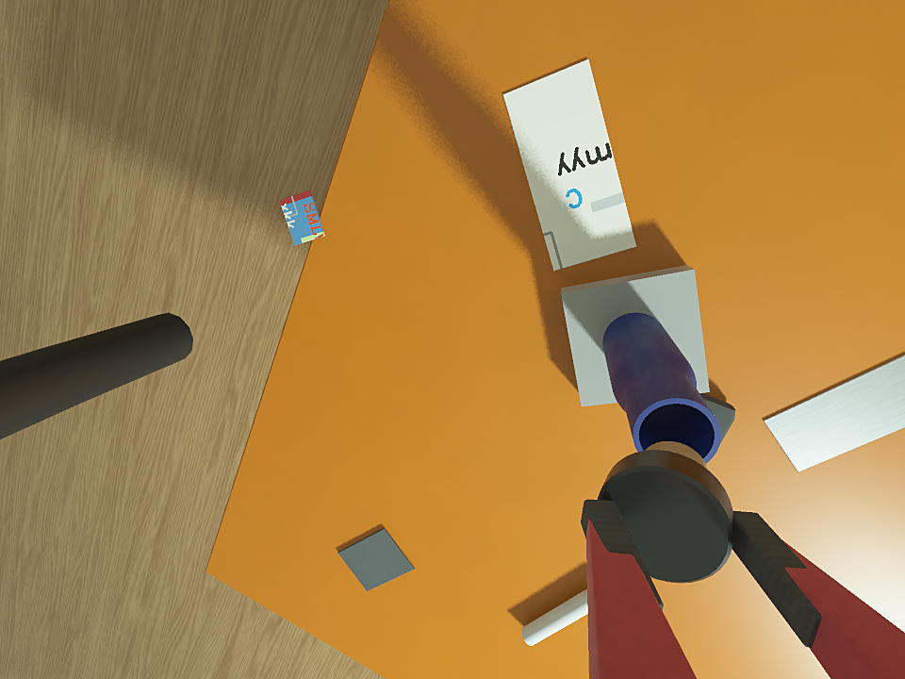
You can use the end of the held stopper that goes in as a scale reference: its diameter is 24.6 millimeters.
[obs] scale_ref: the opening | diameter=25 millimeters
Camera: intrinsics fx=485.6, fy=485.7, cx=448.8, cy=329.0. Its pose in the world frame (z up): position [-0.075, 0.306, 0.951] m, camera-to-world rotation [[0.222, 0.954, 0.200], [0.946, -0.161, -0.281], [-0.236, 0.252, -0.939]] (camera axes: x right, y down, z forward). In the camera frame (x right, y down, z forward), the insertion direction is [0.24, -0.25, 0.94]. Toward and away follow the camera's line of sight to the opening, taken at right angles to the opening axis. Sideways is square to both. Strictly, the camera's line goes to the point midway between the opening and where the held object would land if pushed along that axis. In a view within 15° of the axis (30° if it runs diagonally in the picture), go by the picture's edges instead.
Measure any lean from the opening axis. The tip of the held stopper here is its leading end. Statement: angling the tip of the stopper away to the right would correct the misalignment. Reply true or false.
false
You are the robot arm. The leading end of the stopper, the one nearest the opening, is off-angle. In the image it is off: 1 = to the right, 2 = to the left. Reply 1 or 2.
1
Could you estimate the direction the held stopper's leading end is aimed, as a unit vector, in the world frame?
[0.08, 0.27, -0.96]
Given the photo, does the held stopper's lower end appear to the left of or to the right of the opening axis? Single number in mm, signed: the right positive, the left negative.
-5.2
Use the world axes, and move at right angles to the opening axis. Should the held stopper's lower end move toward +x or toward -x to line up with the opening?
-x
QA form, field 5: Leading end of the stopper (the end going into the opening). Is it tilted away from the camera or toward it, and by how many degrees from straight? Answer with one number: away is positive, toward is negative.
8°
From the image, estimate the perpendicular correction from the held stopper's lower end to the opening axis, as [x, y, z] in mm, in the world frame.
[-3.2, 4.7, 0.0]
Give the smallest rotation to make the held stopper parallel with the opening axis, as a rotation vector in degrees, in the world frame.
[-16, 5, 0]
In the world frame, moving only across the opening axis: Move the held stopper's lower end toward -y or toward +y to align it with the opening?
+y
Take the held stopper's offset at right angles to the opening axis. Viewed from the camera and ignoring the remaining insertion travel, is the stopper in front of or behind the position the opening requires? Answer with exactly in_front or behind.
behind
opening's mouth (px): [676, 436]
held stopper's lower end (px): [672, 471]
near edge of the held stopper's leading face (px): [662, 441]
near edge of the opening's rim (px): [663, 405]
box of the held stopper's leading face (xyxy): [639, 441, 708, 500]
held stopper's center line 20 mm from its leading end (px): [665, 502]
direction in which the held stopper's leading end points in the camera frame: [0.50, -0.21, 0.84]
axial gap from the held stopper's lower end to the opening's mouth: 17.7 mm
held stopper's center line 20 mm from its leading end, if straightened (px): [686, 507]
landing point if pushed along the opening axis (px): [663, 445]
